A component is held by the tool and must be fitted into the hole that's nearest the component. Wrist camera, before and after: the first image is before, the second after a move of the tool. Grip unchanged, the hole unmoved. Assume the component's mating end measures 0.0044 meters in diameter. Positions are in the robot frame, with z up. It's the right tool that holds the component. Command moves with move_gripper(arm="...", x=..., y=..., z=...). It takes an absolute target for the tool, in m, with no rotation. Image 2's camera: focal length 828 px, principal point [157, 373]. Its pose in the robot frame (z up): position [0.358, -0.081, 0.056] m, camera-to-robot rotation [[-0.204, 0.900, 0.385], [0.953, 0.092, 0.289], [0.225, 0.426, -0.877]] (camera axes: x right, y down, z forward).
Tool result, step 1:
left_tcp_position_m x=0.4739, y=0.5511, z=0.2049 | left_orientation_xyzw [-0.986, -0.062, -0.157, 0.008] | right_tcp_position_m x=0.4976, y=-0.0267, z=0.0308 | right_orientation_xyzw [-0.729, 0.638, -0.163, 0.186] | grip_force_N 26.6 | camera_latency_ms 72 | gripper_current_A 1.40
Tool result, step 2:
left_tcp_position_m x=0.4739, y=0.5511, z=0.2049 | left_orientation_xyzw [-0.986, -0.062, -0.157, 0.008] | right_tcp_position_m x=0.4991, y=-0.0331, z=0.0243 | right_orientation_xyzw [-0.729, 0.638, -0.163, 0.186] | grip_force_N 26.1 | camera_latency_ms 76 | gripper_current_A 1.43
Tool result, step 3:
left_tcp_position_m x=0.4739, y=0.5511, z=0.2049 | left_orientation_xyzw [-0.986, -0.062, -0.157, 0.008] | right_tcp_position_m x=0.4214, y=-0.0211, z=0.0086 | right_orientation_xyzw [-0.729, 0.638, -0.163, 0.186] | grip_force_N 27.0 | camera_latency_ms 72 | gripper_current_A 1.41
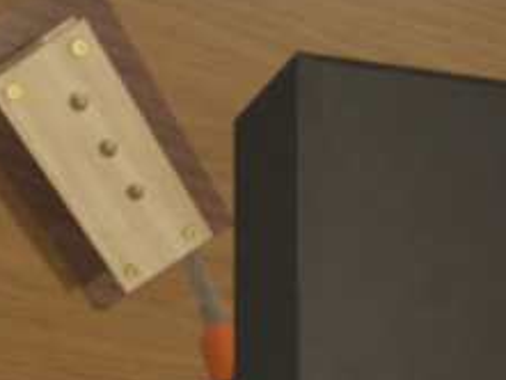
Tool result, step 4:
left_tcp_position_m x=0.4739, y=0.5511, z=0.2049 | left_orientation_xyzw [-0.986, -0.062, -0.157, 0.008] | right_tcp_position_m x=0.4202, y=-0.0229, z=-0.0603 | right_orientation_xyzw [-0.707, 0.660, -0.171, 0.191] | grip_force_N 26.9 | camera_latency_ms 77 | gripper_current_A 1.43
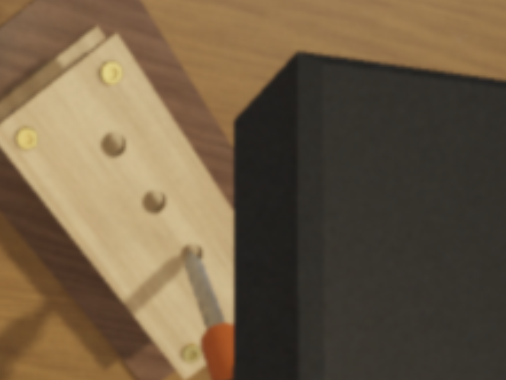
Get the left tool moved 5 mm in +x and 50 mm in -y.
move_gripper(arm="left", x=0.4789, y=0.5011, z=0.2049)
